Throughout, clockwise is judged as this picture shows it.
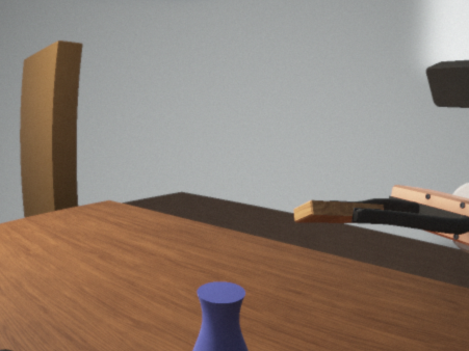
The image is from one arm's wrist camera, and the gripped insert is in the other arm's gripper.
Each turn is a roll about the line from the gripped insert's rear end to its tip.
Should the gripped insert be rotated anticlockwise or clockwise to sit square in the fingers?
Clockwise
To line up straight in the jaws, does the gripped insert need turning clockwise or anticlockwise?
Clockwise
